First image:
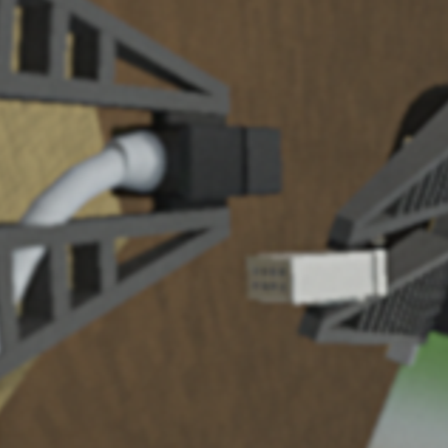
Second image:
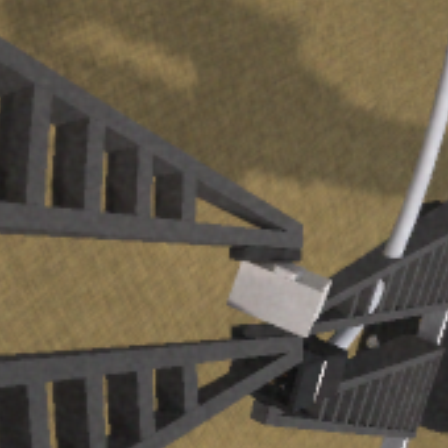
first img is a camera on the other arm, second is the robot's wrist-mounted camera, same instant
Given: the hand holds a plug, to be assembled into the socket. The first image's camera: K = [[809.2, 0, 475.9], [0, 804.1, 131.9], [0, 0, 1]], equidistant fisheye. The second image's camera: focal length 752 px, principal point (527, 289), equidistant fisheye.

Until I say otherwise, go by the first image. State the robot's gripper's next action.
Tilt the plug's back end 4.5° toward the top of the picture and 17.3° away from the viewer, pivoting on its leading end. Twist it 3.4° anticlockwise, as seen from its back end. Move the plug 20.3 mm toward the top of the picture. Then guide it straight in.
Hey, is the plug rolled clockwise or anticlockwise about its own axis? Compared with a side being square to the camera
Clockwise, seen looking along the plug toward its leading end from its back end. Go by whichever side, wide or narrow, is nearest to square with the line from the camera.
anticlockwise
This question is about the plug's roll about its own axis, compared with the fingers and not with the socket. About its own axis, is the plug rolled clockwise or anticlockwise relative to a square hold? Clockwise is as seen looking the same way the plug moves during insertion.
clockwise
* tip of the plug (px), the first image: (268, 278)
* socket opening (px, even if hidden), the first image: (241, 161)
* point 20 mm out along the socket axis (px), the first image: (304, 161)
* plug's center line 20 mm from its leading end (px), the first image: (353, 271)
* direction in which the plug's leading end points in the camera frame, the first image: [-0.61, -0.06, -0.79]
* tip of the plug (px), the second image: (294, 285)
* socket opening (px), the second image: (264, 374)
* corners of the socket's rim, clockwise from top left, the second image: (241, 343), (298, 368), (287, 406), (232, 380)
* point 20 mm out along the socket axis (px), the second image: (211, 391)
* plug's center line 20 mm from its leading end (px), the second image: (275, 298)
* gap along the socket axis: 3.7 mm
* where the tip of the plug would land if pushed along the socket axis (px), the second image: (302, 285)
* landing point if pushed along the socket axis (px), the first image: (256, 281)
